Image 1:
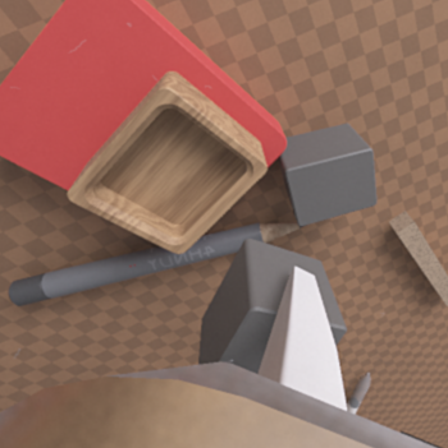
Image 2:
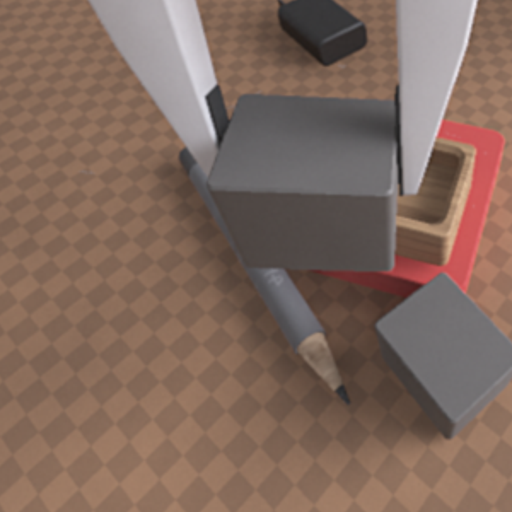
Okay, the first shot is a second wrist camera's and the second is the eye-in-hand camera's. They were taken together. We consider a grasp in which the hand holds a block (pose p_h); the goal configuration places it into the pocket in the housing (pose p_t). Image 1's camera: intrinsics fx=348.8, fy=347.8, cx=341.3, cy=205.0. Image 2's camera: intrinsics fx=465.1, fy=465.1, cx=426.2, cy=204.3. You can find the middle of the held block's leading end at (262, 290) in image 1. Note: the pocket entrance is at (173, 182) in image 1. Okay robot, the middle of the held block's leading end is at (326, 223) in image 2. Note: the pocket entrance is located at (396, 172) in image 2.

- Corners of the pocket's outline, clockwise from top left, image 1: (168, 105), (252, 169), (178, 243), (86, 196)
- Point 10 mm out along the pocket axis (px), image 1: (170, 197)
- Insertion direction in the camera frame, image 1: [-0.29, -0.53, 0.80]
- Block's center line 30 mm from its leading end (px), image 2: (311, 145)
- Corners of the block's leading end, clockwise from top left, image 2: (269, 181), (395, 186), (391, 271), (246, 267)
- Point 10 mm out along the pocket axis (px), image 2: (394, 154)
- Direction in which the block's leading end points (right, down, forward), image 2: [-0.06, 0.61, 0.79]
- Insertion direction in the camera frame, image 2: [0.00, 0.57, 0.82]
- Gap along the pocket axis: 25.2 mm
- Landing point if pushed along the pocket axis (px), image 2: (340, 266)
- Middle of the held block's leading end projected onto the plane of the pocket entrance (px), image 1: (255, 246)
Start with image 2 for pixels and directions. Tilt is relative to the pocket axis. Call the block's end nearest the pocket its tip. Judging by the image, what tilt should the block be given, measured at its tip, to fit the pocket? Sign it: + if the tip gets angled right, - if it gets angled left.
4°
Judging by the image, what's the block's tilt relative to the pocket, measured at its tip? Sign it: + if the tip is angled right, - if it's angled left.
-4°
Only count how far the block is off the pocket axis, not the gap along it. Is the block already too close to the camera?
Yes
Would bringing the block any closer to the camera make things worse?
Yes
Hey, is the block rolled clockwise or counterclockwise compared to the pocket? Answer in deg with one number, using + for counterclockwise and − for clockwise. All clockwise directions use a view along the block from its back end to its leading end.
16
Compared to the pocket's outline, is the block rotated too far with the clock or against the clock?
against
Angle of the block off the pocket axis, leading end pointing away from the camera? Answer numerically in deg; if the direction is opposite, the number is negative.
-2
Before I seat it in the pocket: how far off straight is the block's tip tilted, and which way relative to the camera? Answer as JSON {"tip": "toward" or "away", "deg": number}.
{"tip": "toward", "deg": 2}
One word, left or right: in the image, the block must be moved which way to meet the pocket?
right
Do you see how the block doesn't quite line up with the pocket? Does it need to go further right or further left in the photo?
It needs to go further right.
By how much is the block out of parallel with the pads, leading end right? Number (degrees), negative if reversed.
-3
